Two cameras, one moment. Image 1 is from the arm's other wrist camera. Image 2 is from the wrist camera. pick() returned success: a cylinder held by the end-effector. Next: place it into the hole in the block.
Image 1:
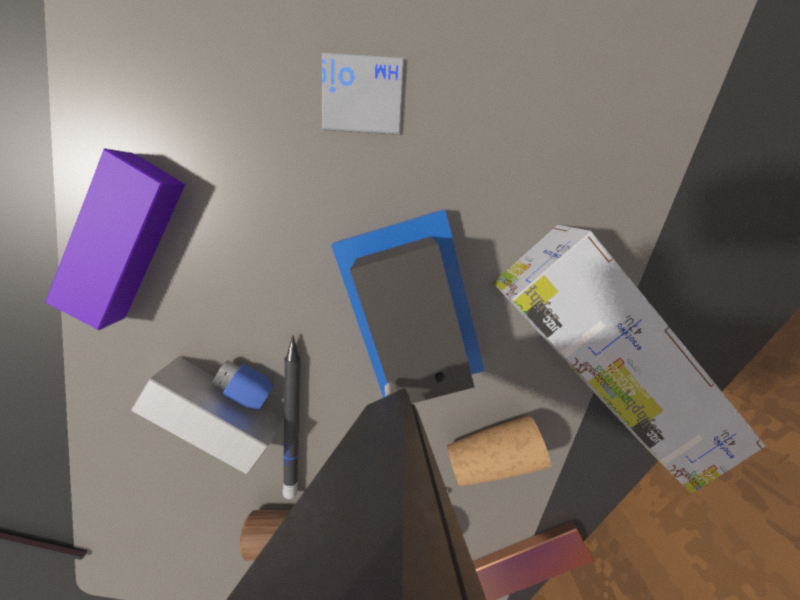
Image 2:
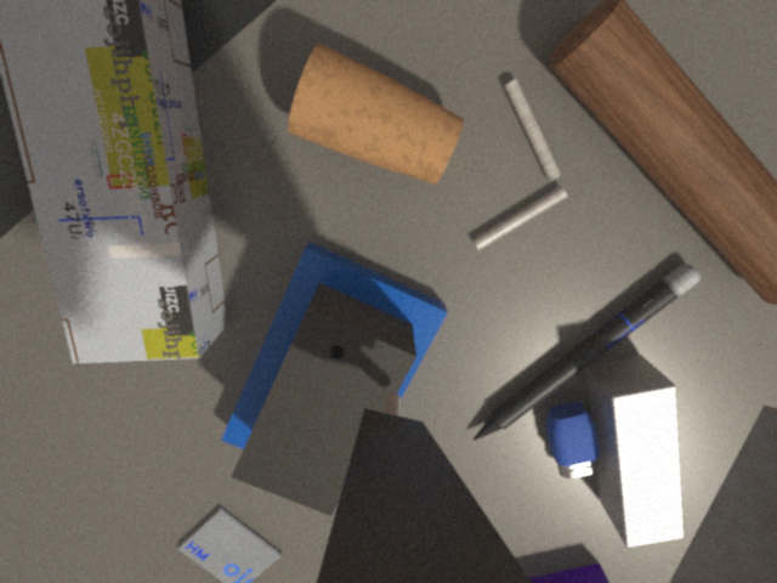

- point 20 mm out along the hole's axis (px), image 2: (328, 384)
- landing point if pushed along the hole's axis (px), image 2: (393, 390)
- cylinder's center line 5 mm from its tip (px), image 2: (392, 408)
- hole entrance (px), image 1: (439, 377)
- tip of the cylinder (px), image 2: (393, 399)
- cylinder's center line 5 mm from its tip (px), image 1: (390, 393)
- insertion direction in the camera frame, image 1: [0.00, -0.29, 0.96]
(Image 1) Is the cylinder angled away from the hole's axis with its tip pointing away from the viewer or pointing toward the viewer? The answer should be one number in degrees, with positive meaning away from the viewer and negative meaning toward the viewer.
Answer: +3
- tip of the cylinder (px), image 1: (390, 387)
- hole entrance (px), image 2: (336, 352)
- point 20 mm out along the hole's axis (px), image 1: (446, 403)
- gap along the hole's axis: 5.1 mm
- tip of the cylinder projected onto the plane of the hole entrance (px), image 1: (390, 381)
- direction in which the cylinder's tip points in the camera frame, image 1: [-0.04, -0.24, 0.97]
